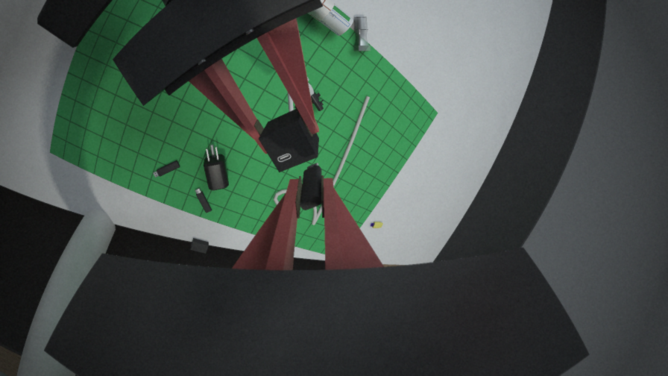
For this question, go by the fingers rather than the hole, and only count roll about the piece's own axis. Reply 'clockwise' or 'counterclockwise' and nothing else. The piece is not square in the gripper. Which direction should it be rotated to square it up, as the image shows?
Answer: clockwise

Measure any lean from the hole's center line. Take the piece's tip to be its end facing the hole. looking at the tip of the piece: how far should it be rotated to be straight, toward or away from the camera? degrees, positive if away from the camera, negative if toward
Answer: -5°

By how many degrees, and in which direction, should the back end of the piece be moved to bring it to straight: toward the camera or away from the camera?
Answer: 5°, away from the camera

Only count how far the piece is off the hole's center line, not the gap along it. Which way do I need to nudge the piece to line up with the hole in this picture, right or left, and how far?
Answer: Left, 20 mm
